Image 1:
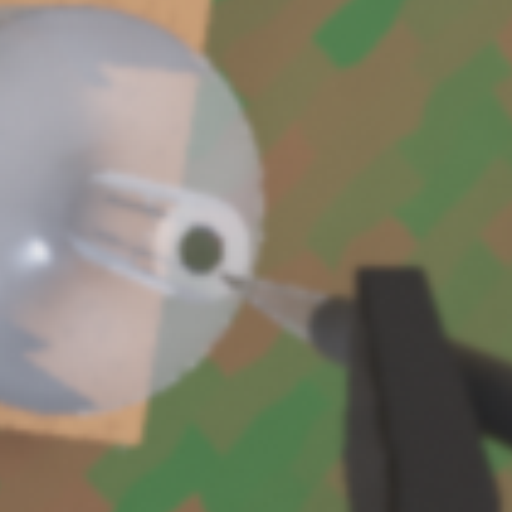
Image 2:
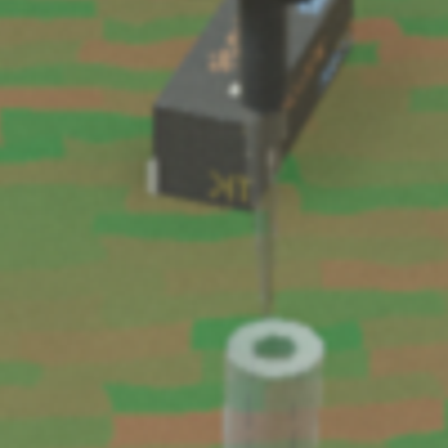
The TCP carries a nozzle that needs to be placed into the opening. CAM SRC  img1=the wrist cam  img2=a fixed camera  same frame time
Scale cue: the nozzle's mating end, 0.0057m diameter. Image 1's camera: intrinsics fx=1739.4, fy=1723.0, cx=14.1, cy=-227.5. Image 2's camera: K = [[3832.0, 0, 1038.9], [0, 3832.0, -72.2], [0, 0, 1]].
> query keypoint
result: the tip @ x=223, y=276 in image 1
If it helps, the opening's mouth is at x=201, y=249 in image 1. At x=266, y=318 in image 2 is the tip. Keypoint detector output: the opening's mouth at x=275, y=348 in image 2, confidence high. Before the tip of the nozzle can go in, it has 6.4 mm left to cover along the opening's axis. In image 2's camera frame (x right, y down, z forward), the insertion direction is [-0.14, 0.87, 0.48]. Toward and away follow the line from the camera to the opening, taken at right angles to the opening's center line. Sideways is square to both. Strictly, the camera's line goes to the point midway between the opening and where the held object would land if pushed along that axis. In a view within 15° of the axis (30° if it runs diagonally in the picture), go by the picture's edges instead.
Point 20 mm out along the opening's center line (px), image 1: x=268, y=272
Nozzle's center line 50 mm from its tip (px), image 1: x=401, y=356
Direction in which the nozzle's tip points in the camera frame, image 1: [-0.22, 0.13, 0.97]
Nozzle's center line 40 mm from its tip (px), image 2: x=263, y=66
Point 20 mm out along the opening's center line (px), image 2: x=281, y=229
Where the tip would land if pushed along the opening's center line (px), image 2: x=265, y=356
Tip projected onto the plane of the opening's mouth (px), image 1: x=203, y=269

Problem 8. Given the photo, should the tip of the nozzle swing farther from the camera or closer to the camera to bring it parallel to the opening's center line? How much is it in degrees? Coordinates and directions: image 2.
Farther, 2.1°

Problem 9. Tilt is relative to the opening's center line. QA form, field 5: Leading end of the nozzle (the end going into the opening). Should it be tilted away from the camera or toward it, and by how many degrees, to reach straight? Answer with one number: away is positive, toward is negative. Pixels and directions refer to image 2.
2.1°

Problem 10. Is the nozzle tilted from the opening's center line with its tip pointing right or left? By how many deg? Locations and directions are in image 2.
Right, 2.9°

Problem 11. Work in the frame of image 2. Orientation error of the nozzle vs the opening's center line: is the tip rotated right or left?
Right

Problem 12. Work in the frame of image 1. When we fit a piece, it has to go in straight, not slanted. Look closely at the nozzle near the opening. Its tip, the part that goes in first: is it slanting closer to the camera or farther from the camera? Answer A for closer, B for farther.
B

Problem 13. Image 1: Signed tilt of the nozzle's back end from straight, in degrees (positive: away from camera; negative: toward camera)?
-3.3°

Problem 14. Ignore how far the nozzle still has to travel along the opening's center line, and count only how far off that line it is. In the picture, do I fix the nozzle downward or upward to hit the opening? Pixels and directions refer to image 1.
Fix it upward in the picture.

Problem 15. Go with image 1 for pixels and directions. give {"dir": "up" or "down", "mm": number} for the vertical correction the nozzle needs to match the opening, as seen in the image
{"dir": "up", "mm": 2.2}
